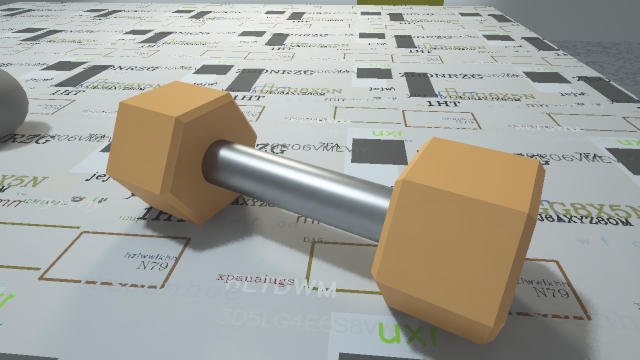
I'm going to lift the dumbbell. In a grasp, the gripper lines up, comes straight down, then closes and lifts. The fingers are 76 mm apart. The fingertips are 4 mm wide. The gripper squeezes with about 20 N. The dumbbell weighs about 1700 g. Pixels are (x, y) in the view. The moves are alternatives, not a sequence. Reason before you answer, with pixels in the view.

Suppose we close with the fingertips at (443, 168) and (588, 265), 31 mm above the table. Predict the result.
Way in: clear.
The fingers overlap it by 22 mm from their tips.
They meet a corner or a slope.
That's too steep for friction to hold.
Answer: It slips out of the fingers as they lift.

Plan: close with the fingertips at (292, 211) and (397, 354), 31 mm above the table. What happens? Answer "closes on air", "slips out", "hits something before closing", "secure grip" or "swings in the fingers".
Way in: a finger hits the dumbbell at (293, 190).
Answer: hits something before closing
